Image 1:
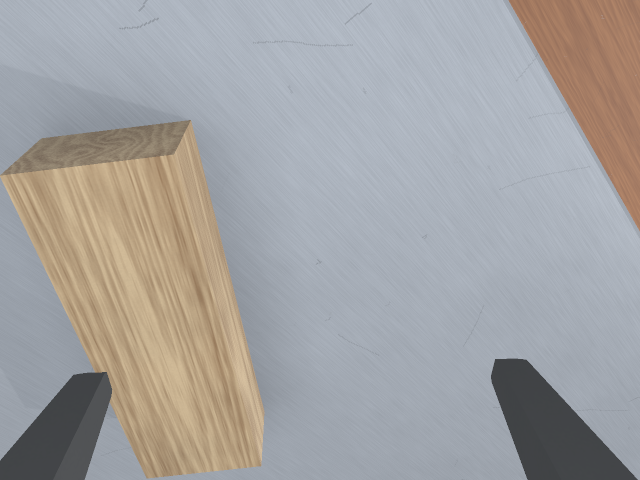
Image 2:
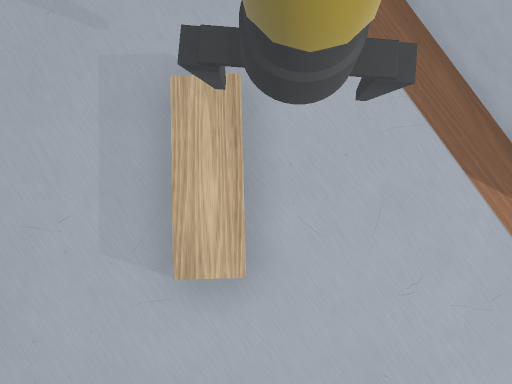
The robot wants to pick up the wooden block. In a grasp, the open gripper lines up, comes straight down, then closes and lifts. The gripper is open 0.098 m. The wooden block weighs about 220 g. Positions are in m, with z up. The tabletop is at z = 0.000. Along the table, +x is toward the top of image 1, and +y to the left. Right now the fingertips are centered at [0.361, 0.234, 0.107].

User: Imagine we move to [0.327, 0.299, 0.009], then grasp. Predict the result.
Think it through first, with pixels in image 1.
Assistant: Open fingertips: [43, 269] and [266, 263]
Their height above the table: 0.009 m
Way in: clear.
The fingers overlap it by 0.026 m from their tips.
Width at the pads: 0.061 m
Once gripped, the pads press on it about 5° from head-on.
Weight: about 220 g
Center of mass: [165, 323], 0.026 m horizontally from the middle of where it's gripped
The pads can hold that.
Answer: It's held firmly, and lifts cleanly.
